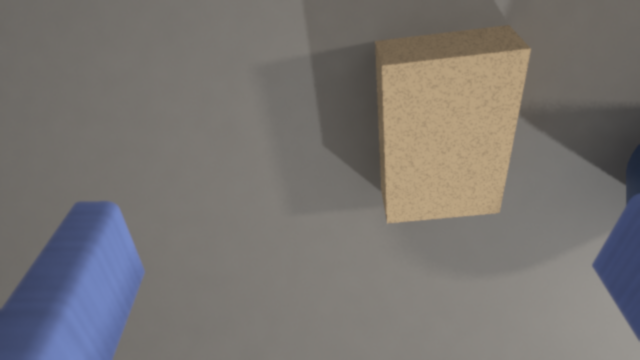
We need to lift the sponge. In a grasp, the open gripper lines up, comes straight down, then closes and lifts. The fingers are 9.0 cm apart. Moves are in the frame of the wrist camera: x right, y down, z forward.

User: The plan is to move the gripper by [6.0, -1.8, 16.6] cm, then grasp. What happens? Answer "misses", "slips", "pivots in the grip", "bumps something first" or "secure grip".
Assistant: secure grip
